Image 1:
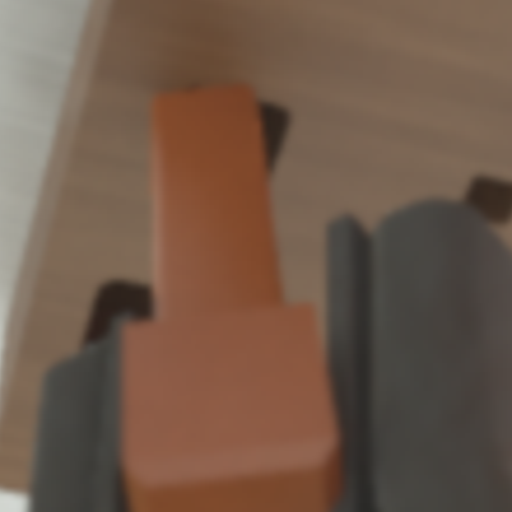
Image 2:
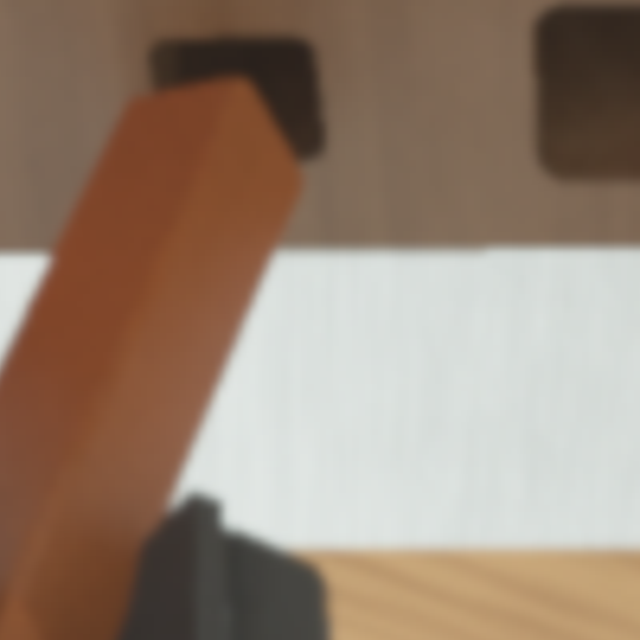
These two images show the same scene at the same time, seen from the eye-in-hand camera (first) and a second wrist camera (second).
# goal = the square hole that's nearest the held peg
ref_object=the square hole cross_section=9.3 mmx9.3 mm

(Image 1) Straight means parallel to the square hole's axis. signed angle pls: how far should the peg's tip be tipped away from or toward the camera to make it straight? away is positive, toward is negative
-12°
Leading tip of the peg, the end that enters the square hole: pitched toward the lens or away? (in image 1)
Away
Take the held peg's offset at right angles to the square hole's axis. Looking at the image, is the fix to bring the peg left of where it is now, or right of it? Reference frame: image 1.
The fix is to bring it right.
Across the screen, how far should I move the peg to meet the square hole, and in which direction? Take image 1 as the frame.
1 mm to the right
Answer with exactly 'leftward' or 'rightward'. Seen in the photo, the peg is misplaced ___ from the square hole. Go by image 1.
leftward
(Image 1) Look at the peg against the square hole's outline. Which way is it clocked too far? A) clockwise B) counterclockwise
B
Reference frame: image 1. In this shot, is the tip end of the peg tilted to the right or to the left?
It's tilted to the left.
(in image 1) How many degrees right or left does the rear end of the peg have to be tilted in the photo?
3° left.
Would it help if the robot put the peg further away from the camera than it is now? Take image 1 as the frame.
Yes
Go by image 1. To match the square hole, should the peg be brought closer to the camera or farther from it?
Farther
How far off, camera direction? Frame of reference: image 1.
2 mm too close to the camera.
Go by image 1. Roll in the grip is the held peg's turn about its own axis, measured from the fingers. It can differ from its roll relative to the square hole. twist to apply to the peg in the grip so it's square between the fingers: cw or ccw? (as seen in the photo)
ccw
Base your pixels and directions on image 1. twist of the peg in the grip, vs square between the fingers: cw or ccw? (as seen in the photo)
cw
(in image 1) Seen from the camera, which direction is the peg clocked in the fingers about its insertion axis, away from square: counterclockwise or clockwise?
clockwise
